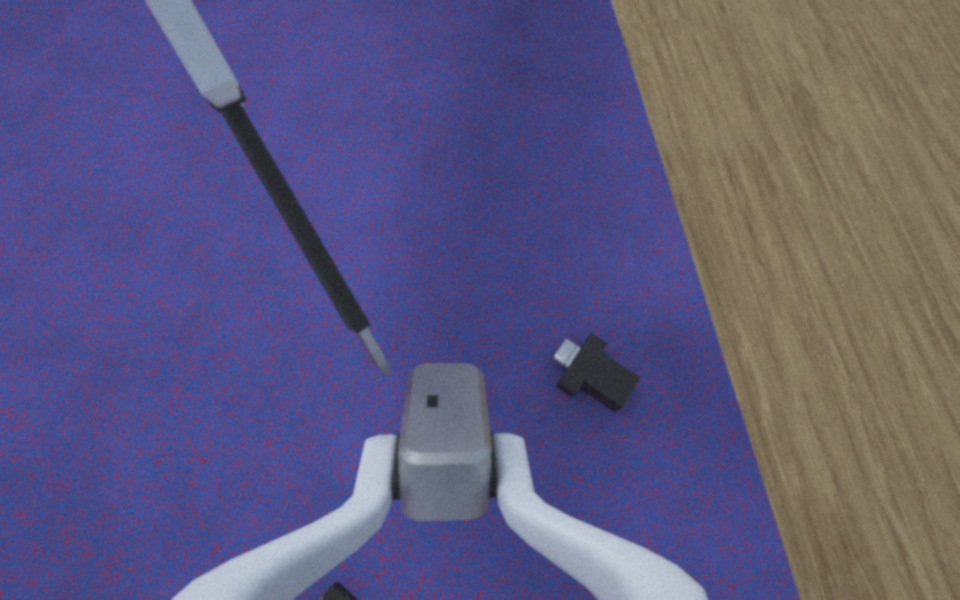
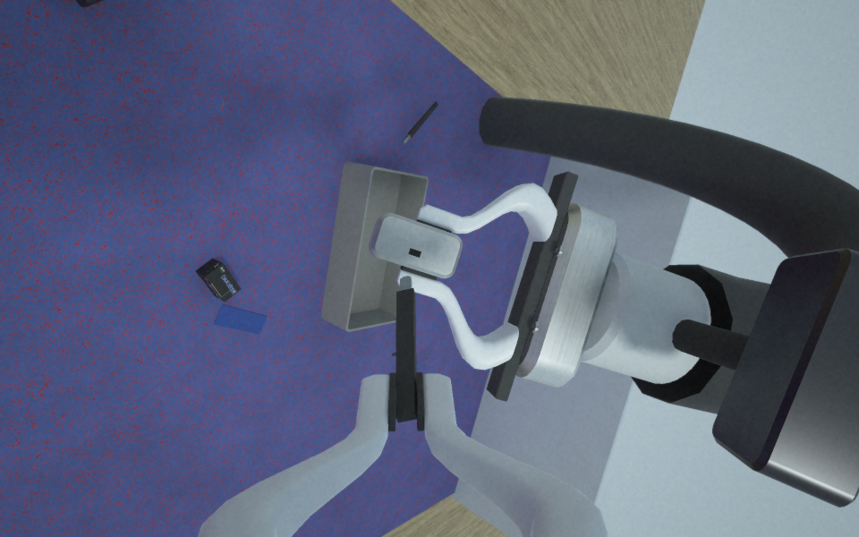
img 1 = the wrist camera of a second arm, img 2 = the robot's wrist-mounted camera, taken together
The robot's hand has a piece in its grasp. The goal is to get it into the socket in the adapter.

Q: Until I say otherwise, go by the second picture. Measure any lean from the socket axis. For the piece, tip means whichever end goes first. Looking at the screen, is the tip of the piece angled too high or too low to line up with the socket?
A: Too high
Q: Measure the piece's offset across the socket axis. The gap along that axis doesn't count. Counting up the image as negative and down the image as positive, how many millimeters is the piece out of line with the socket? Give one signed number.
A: +9 mm
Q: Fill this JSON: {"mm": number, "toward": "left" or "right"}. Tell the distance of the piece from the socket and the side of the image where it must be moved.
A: {"mm": 5, "toward": "right"}
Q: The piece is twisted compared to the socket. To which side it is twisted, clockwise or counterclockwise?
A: Counterclockwise
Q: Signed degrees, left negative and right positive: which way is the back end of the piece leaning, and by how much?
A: -8°
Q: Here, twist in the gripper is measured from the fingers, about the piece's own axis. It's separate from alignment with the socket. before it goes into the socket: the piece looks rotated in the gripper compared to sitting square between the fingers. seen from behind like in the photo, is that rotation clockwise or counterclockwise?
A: counterclockwise
